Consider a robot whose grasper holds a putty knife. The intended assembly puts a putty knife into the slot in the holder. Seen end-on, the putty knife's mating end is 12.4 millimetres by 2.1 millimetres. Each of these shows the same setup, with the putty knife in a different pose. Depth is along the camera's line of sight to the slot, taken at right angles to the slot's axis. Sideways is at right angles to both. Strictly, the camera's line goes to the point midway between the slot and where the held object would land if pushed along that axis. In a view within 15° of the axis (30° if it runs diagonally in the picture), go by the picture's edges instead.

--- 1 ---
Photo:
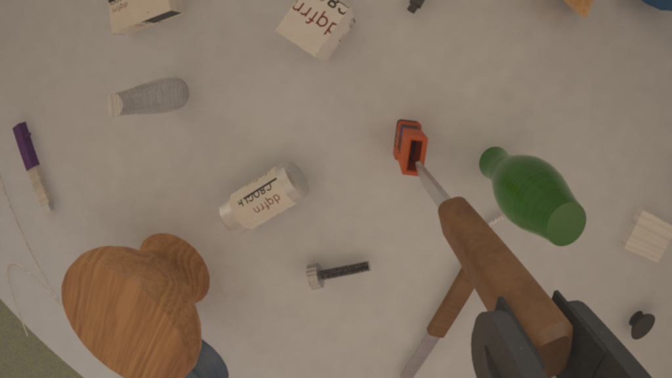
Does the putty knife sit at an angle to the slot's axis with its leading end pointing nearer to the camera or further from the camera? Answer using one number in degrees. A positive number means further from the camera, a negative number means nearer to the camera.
-3
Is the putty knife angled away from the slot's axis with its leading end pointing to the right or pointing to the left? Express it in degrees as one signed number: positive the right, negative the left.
-4
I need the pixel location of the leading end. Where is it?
(417,168)
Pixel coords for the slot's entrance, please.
(415,156)

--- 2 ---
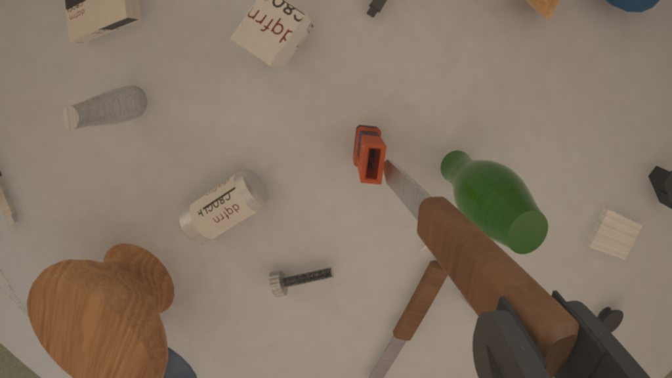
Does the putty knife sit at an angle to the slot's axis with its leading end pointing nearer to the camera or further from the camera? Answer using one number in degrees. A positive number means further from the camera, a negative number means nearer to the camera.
-4
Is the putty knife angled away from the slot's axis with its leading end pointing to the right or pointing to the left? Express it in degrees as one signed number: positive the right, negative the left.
-7
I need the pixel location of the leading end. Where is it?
(384,166)
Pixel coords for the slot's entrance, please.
(373,164)

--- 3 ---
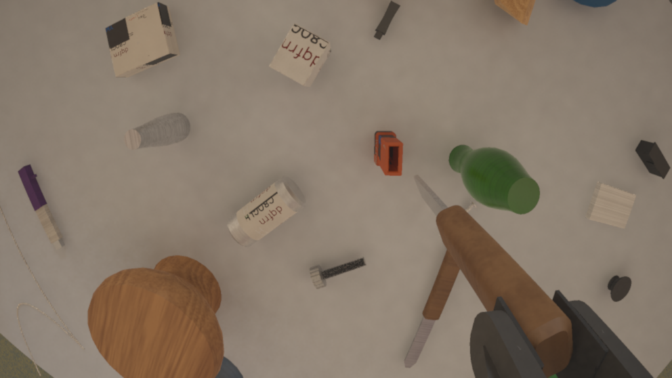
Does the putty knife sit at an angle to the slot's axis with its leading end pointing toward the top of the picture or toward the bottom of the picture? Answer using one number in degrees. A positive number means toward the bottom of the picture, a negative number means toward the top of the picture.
0
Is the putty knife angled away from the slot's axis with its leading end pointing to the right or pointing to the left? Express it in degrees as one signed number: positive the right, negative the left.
0
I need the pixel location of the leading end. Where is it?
(416,182)
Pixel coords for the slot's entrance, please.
(393,159)

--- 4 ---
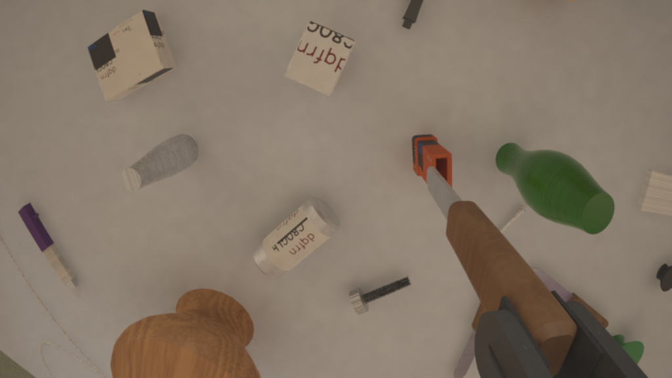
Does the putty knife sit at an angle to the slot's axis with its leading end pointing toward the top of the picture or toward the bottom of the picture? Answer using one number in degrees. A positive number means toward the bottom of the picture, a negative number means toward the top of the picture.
1
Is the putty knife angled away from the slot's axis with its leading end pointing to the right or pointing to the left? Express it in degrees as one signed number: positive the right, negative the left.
1
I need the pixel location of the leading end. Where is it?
(427,174)
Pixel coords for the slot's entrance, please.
(442,173)

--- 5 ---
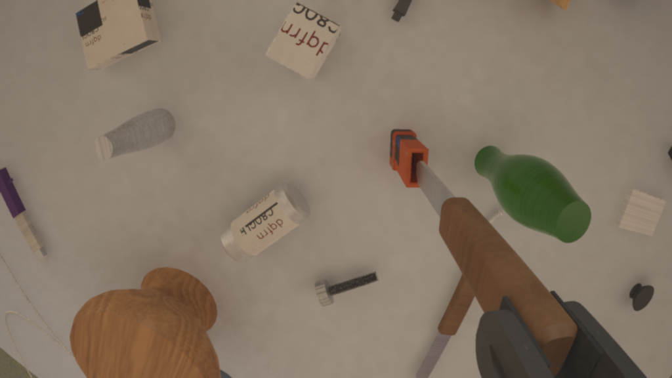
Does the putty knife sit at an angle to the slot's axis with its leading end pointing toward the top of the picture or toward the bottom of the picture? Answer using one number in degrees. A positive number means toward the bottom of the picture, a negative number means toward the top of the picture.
0
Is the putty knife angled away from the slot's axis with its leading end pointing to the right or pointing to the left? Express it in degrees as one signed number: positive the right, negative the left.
0
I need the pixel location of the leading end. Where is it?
(417,168)
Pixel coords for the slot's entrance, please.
(417,168)

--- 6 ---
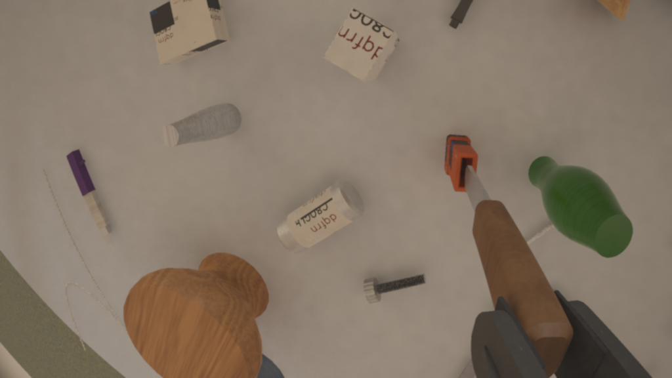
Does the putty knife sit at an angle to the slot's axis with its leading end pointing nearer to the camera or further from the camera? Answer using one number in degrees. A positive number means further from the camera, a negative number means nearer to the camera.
0
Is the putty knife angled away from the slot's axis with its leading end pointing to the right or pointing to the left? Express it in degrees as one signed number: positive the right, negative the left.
0
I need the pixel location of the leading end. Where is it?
(466,173)
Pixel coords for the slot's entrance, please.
(466,173)

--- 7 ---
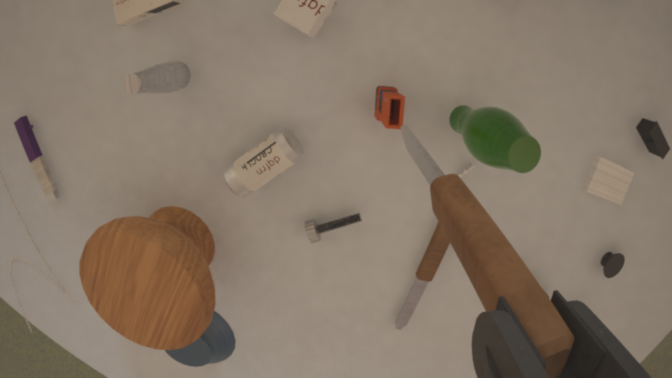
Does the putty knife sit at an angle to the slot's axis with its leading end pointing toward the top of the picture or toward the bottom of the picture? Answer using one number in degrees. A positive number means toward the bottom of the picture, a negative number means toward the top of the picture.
-8
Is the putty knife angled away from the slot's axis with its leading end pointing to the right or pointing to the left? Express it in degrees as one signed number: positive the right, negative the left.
-4
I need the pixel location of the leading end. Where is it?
(402,131)
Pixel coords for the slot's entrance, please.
(395,112)
